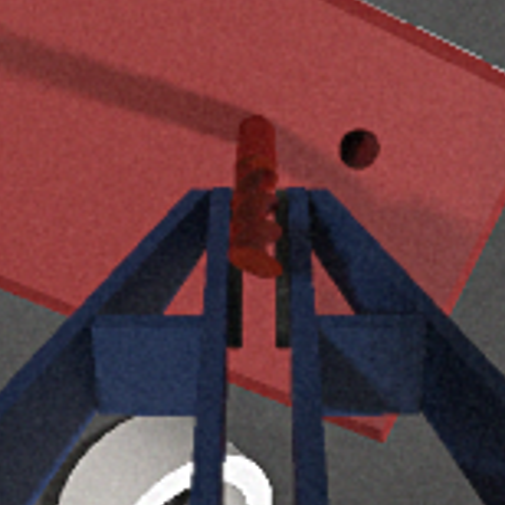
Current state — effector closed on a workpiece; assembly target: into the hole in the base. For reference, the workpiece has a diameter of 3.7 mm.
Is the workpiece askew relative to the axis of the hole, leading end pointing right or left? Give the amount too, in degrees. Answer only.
Right, 9°

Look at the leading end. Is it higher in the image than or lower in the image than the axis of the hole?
Higher

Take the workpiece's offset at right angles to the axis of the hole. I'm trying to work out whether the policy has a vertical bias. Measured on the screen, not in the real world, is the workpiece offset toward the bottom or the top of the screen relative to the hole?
Top
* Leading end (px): [256, 132]
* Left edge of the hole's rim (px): [338, 149]
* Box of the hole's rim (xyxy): [338, 129, 378, 169]
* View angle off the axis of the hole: 17°
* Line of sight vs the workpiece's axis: 9°
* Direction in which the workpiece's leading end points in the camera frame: [0.00, -0.23, 0.97]
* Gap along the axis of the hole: 0.4 mm
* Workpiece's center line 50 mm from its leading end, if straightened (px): [376, 258]
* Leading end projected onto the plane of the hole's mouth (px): [255, 131]
